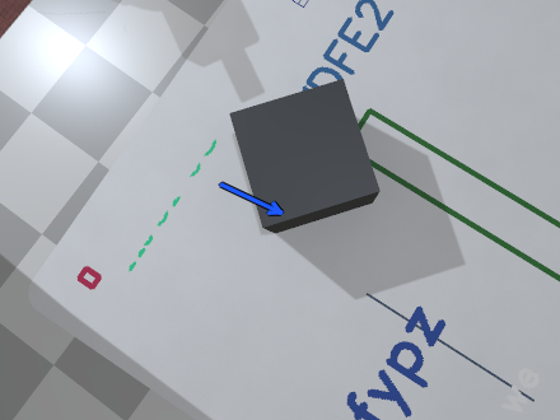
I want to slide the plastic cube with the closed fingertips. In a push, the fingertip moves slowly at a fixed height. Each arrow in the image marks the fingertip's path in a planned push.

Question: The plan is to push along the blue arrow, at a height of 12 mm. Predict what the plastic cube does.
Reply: It slides, and turns counterclockwise by about 20° (seen from above).
